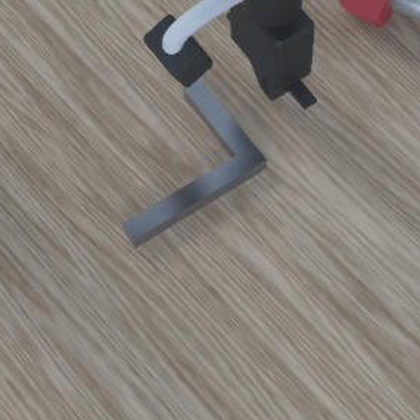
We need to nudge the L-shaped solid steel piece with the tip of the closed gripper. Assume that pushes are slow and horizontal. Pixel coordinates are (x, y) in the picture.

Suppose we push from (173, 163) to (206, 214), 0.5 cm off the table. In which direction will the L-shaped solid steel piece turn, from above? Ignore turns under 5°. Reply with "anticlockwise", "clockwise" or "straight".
anticlockwise
